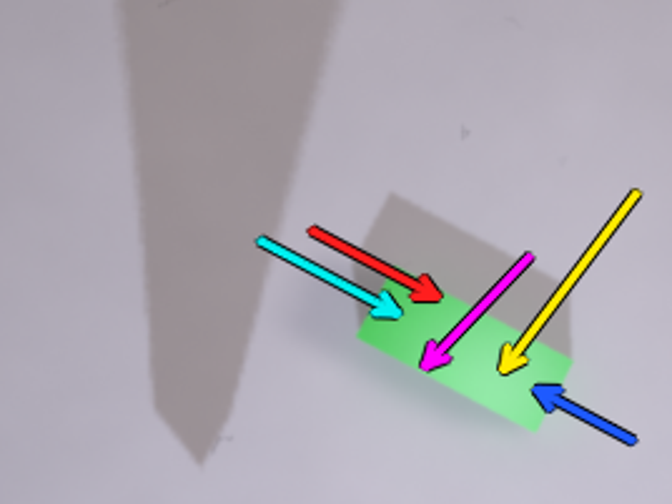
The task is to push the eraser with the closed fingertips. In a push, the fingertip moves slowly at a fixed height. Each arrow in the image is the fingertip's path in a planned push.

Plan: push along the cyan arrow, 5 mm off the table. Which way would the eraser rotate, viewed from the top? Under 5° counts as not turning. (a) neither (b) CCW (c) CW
a
